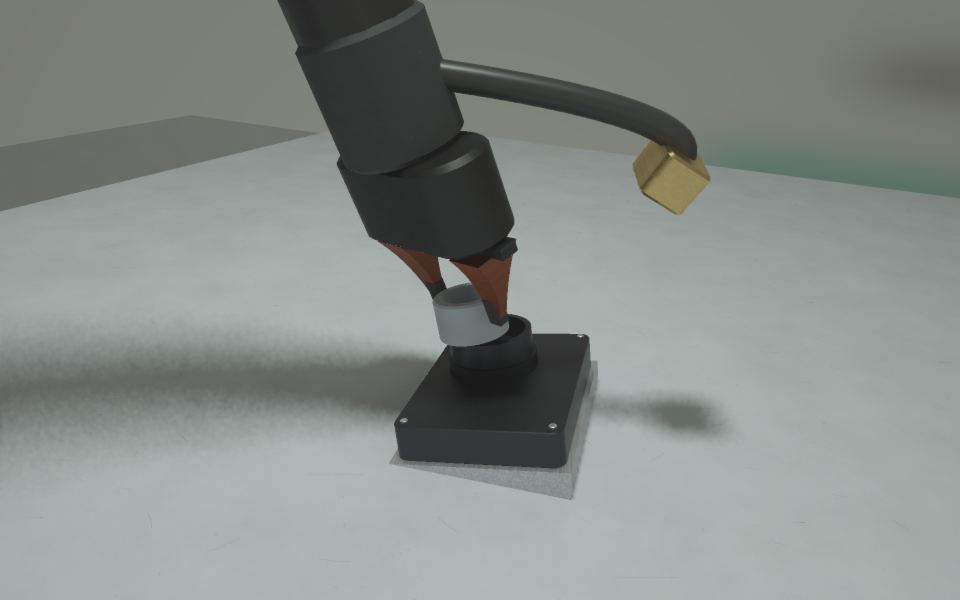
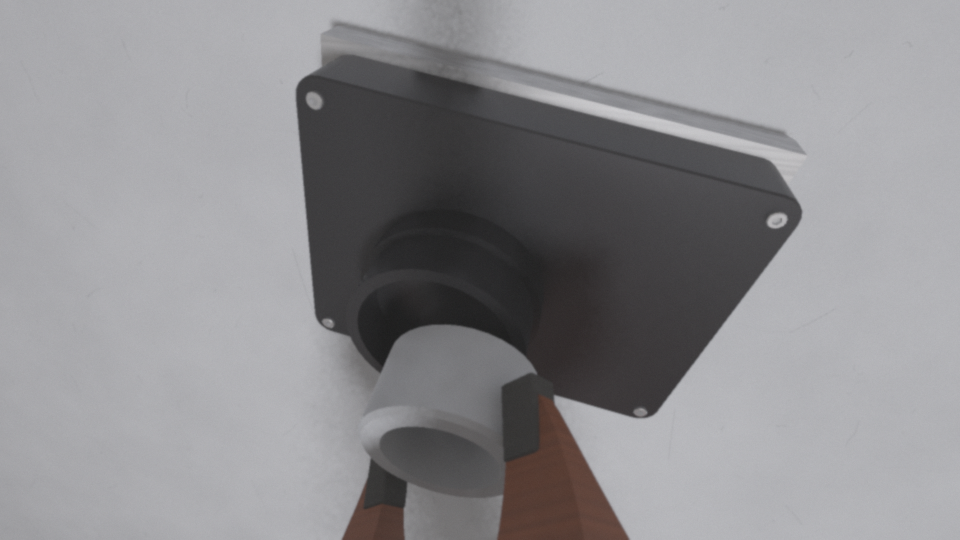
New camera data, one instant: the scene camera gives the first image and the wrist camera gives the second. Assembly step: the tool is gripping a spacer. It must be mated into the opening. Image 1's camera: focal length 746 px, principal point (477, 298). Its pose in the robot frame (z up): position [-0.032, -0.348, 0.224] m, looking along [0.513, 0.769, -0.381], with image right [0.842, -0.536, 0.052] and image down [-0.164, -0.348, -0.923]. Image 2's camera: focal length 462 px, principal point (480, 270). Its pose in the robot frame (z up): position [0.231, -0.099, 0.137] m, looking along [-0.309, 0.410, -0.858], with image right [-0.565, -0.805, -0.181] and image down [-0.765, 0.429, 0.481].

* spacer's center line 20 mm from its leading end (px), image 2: (442, 449)
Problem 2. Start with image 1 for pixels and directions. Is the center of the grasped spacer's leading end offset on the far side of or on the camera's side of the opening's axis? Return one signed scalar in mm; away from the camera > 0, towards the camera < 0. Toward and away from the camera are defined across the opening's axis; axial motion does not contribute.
-7.2
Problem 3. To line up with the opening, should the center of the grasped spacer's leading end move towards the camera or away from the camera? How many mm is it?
away, 7.2 mm
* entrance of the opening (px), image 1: (489, 328)
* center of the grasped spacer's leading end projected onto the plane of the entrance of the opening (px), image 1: (474, 335)
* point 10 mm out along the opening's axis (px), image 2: (421, 373)
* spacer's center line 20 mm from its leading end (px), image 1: (467, 297)
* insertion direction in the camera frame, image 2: [0.21, -0.61, 0.76]
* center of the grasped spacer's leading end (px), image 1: (474, 331)
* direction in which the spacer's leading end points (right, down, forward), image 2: [0.21, -0.66, 0.72]
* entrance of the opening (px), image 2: (433, 342)
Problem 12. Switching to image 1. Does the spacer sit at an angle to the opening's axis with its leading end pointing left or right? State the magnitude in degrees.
right, 4°
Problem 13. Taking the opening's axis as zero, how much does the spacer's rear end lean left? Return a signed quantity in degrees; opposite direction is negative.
4
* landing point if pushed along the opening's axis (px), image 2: (465, 368)
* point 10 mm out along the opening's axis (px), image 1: (488, 312)
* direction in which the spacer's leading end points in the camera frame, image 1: [0.17, 0.93, 0.34]
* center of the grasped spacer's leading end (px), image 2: (463, 375)
